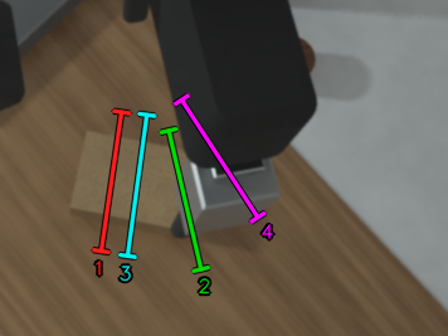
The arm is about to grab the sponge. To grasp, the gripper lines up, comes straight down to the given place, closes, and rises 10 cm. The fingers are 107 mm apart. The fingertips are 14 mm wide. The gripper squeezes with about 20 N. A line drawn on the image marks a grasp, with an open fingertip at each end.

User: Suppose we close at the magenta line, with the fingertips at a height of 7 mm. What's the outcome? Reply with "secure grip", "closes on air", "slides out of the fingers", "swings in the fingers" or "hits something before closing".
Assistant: closes on air
